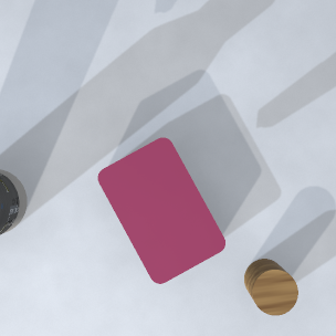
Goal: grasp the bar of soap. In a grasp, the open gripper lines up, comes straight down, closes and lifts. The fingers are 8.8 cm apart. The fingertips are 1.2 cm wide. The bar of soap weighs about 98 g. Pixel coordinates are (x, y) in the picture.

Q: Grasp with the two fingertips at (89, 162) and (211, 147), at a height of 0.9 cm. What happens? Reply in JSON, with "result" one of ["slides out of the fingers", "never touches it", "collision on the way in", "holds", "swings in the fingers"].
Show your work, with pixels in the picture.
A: Way in: clear.
The fingers overlap it by 1.6 cm from their tips.
They meet a corner or a slope.
That's too steep for friction to hold.
Answer: {"result": "slides out of the fingers"}
